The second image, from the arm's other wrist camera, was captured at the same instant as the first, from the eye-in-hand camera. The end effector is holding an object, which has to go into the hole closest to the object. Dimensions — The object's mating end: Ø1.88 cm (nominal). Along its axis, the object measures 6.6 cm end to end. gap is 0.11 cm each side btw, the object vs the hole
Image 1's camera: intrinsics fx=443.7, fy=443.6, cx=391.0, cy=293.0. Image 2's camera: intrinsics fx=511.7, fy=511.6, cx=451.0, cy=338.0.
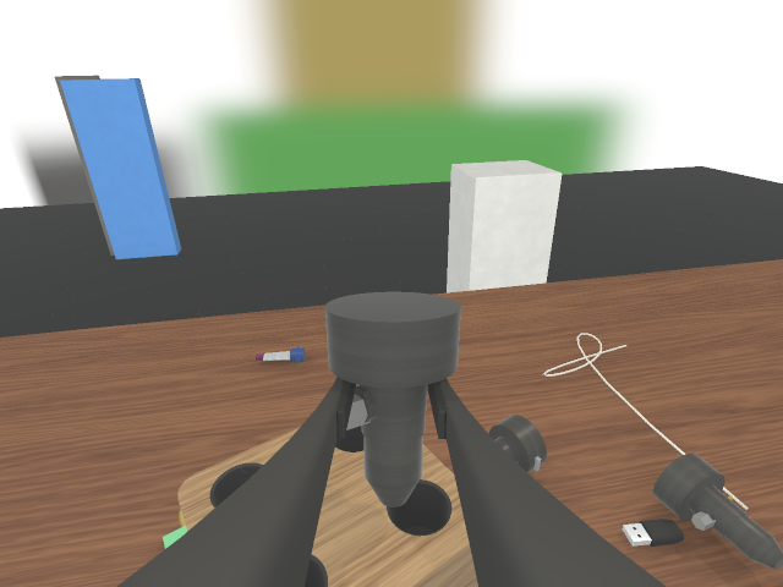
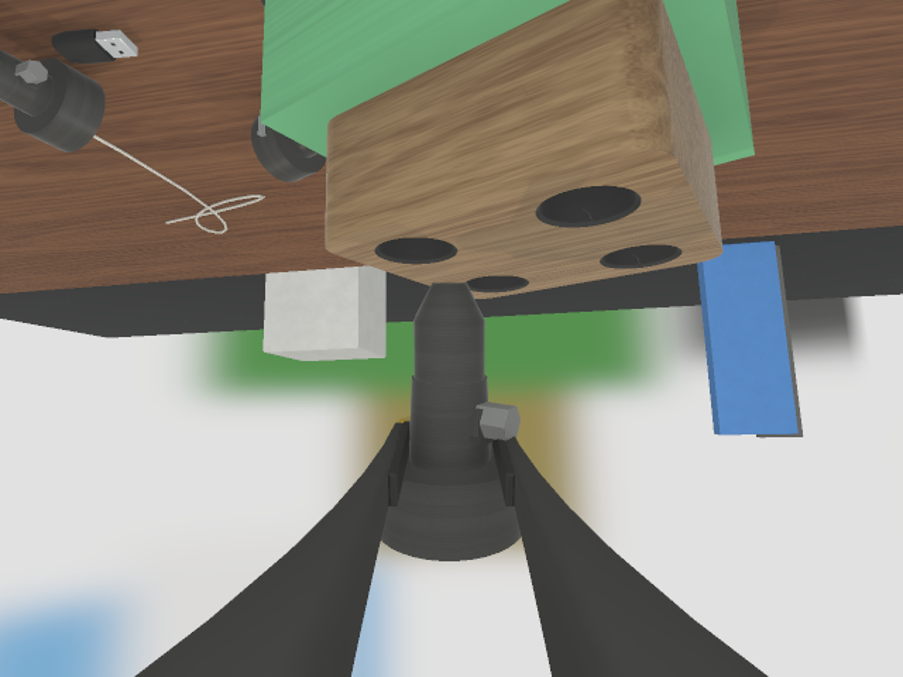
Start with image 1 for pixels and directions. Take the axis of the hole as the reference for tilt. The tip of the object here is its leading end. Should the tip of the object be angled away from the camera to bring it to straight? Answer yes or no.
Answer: yes

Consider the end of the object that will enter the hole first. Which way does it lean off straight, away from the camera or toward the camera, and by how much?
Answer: Toward the camera, 15°

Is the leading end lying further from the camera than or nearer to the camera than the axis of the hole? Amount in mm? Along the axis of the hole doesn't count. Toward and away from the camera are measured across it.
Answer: nearer, 5 mm

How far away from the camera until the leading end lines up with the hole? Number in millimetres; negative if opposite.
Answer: +5
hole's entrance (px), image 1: (419,505)
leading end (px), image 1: (393,498)
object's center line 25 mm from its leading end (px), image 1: (393,428)
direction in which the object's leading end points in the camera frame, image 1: [0.00, 0.98, 0.19]
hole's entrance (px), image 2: (416,251)
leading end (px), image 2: (449,282)
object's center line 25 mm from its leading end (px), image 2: (449,376)
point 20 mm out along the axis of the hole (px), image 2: (417,323)
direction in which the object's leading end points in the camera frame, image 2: [0.00, -0.99, -0.10]
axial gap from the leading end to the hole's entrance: 10 mm
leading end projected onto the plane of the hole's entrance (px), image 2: (448,244)
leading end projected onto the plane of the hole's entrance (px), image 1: (393,519)
